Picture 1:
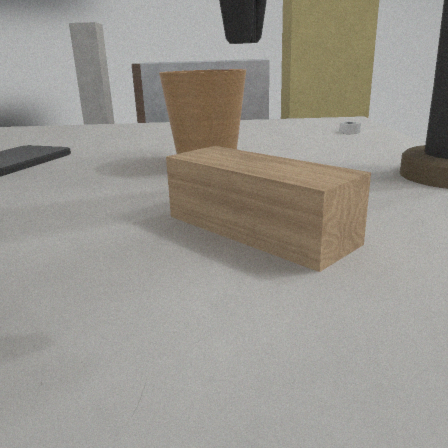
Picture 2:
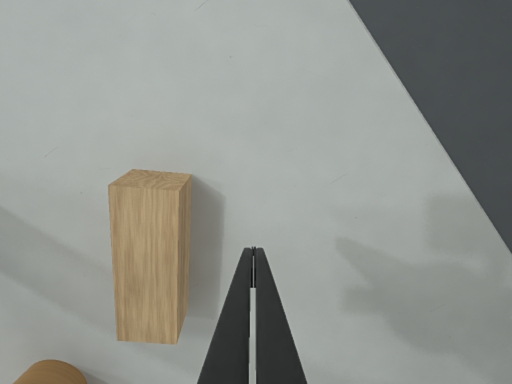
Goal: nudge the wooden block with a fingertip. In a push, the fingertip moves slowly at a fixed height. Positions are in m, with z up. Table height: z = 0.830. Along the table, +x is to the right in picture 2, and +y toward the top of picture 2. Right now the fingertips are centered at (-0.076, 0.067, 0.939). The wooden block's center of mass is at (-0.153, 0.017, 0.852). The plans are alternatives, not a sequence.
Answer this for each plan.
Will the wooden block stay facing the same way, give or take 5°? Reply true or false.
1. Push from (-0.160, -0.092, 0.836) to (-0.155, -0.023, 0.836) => true
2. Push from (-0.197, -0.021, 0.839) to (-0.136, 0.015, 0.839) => false
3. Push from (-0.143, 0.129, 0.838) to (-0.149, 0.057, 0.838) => true
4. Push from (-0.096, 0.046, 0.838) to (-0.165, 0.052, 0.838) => false
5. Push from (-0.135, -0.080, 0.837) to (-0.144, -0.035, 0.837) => true
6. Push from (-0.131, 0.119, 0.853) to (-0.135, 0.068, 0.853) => true
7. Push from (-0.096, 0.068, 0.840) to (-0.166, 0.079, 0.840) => false
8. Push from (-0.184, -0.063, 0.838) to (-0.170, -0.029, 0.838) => true
